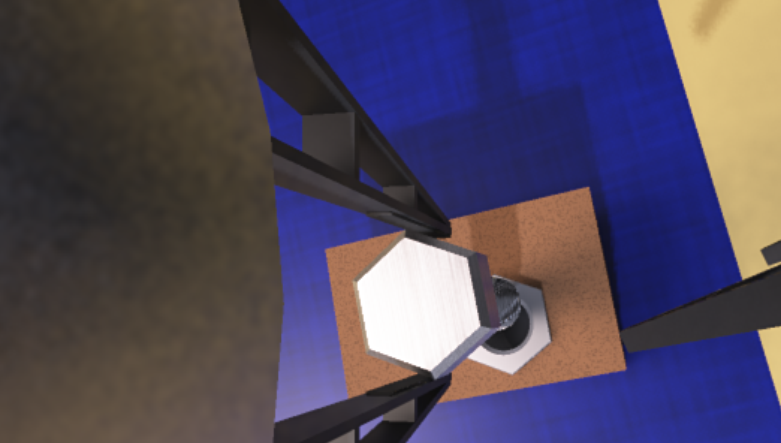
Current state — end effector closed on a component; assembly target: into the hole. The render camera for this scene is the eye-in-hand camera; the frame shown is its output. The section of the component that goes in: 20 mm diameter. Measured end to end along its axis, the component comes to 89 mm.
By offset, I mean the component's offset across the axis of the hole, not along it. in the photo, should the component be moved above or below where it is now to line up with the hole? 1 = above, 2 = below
2
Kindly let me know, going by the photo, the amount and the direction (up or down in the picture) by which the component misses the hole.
Up, 7.2 mm
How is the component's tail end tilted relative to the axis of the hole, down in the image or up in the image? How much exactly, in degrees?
Down, 4°
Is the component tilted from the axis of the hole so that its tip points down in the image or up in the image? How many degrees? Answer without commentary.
Up, 4°
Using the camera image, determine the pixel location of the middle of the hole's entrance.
(502, 324)
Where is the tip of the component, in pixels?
(496, 303)
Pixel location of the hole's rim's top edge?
(502, 297)
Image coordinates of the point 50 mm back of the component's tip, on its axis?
(461, 303)
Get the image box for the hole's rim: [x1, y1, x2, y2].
[477, 297, 529, 350]
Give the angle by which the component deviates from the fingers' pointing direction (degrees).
0°
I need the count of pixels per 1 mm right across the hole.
2.5
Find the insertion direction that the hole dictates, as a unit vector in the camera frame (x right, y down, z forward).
[0.21, 0.07, 0.98]
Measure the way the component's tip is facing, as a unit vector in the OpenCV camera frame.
[0.20, 0.00, 0.98]
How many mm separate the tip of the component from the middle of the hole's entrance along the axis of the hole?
Hard to tell from nearly end-on: about 6 to 31 mm. A side view would settle it.
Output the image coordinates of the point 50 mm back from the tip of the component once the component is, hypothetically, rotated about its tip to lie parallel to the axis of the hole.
(460, 292)
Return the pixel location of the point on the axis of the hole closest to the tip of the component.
(496, 322)
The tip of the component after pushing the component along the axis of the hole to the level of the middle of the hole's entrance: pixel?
(502, 305)
